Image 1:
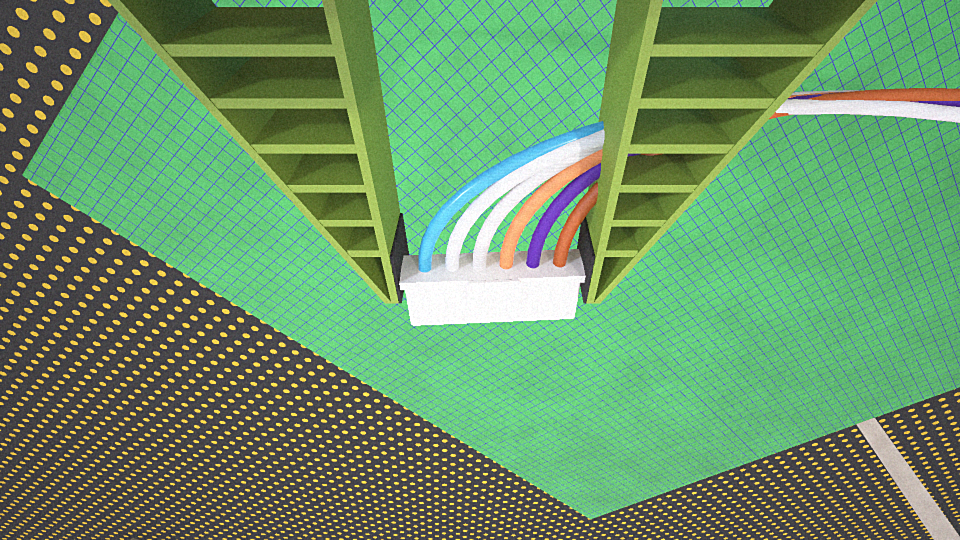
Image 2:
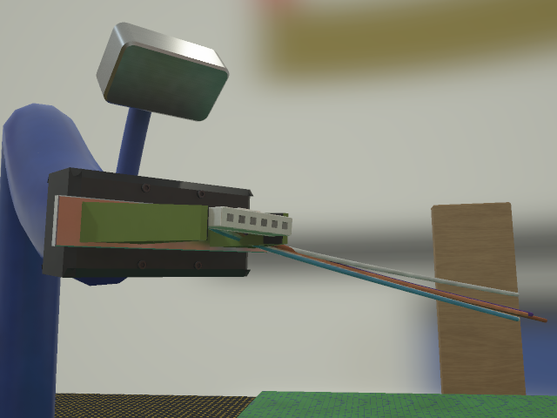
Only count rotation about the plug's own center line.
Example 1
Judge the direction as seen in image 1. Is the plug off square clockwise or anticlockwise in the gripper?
anticlockwise
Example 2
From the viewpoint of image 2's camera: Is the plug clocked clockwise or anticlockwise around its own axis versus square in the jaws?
clockwise
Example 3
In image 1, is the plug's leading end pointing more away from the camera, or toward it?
away
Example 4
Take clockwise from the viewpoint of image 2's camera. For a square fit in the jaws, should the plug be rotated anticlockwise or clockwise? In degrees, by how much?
anticlockwise, 3°
